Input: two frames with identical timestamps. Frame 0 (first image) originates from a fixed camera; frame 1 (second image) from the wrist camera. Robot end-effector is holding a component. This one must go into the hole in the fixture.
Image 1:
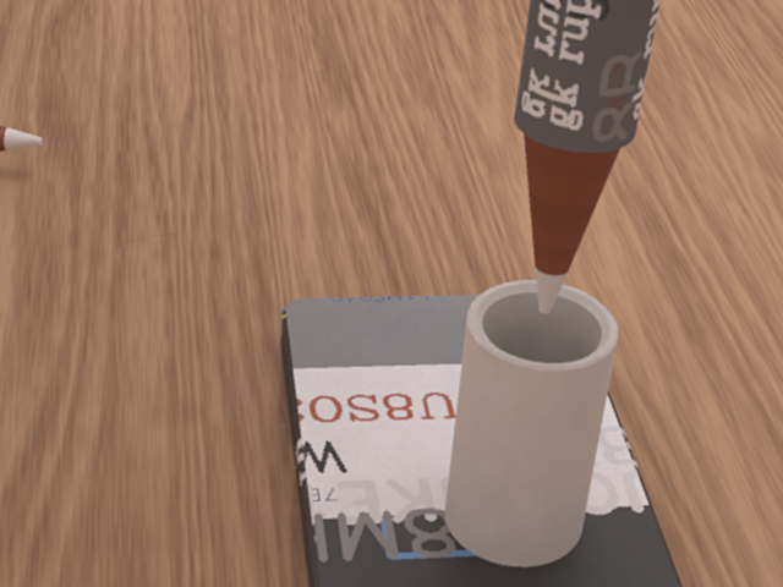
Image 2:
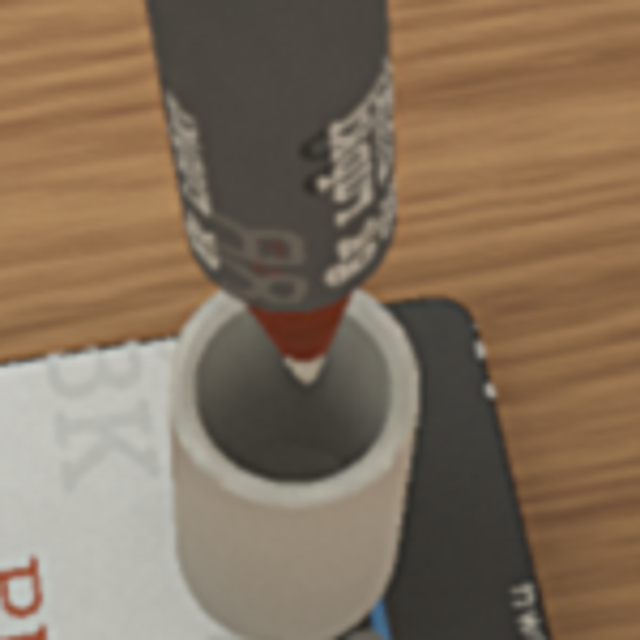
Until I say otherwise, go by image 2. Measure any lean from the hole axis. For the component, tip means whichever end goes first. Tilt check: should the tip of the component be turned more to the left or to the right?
left

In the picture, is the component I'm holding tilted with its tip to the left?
No

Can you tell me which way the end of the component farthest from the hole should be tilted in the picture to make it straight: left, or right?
Right

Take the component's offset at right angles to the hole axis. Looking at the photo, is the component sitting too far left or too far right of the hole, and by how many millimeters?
Too far right, 1.2 mm

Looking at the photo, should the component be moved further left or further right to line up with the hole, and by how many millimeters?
Further left, 1.2 mm

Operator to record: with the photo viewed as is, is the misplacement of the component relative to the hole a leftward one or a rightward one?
Rightward
